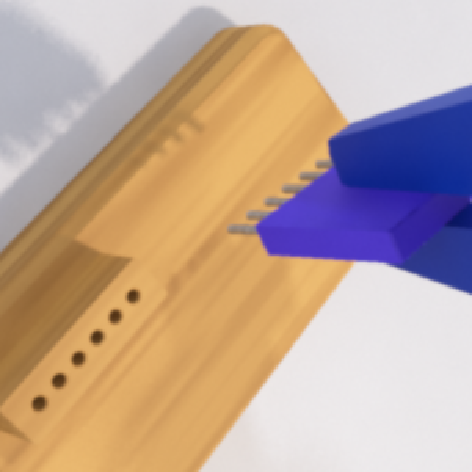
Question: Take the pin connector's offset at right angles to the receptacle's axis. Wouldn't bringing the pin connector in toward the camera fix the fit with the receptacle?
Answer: Yes
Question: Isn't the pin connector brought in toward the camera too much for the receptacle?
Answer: No
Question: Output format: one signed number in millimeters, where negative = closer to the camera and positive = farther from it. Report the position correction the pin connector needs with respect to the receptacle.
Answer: -19
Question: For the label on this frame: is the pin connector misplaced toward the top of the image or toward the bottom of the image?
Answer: Top
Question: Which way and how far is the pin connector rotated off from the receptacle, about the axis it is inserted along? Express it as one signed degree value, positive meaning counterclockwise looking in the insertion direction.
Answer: -15°
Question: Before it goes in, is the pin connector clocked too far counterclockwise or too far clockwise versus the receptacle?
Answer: clockwise
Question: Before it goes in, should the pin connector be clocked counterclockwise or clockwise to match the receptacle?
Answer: counterclockwise
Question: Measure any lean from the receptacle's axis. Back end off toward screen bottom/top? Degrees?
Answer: Toward screen top, 2°
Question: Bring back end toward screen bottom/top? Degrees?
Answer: Toward screen bottom, 2°
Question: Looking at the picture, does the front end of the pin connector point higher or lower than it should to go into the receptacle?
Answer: lower
